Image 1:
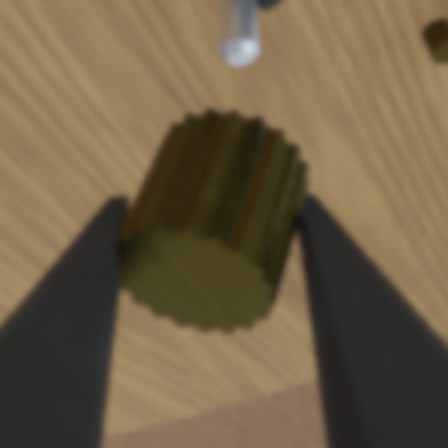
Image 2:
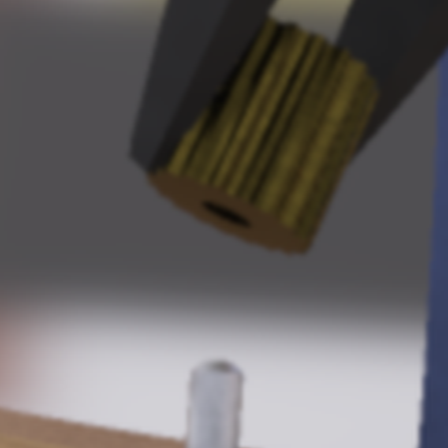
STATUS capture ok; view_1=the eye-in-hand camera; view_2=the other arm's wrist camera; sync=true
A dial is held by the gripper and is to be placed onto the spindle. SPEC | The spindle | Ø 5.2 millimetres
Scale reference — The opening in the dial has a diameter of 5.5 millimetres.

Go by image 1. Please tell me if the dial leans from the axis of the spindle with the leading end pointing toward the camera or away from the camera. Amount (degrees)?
Away, 15°
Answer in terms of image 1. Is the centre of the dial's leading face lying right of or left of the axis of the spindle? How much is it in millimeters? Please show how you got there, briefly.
Leading end at (234, 165), spindle at (239, 59)
Gap along the axis ≈ 14.8 mm
Pushed straight on, it lands at (231, 64)
Its miss has a component of 8.0 px left
Scale that way ≈ 7.83 px/mm
Offset = 8.0 / 7.83 = 1.0 mm
Final answer: Left, 1.0 mm
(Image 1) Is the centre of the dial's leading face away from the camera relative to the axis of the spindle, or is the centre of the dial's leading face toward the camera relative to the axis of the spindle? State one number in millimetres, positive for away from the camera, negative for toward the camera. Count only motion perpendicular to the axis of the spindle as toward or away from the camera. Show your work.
Image 1: leading end at (234, 165), spindle at (239, 59)
Image 2: leading end at (226, 214), spindle at (217, 361)
Let g be the gap along the axis, d the offset away from image 1's camera, and s the offset to the right in image 1
s ≈ -1.0 mm
In image 1 it looks 12.6 mm out along the axis: 0.8 g + 0.6 d = 12.6
In image 2 it looks 14.7 mm out along the axis: 1.0 g - 0.04 d + 0.04 s = 14.7
Solving: g = 14.8 mm, d = 1.3 mm
Final answer: 1.3
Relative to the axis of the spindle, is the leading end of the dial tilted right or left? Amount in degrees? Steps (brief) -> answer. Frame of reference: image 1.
Leading end at (234, 165)
10 mm back along its center line: (211, 227)
If it were straight, that would be at (236, 241)
The difference has a component of 24.5 px left
At about 9.02 px/mm, that's 24.5 / 9.02 = 2.7 mm
Its rear end leans asin(2.7 / 10) = 16° that way, so its leading end points right
Final answer: Right, 16°
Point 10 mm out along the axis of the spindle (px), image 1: (242, 125)
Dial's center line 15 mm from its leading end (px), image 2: (286, 87)
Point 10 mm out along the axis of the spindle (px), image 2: (224, 259)
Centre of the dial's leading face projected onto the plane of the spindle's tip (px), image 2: (216, 362)
